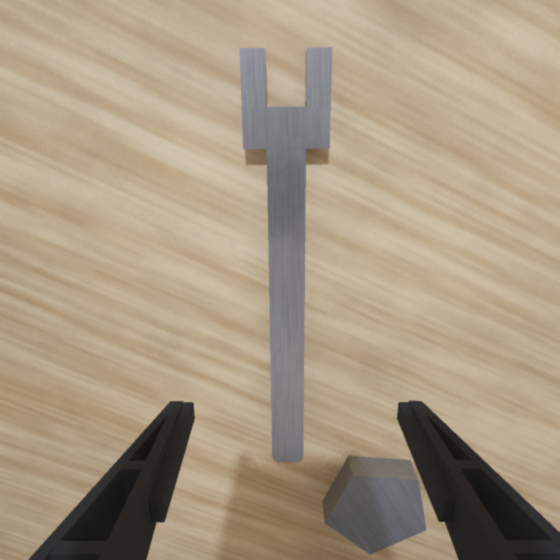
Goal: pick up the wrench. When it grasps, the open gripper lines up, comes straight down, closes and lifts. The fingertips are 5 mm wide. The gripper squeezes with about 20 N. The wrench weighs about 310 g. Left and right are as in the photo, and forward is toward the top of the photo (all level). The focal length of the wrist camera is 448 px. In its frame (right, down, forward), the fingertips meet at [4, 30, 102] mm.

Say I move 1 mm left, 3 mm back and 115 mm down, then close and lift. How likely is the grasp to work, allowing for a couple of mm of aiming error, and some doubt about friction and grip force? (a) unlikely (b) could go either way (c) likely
b
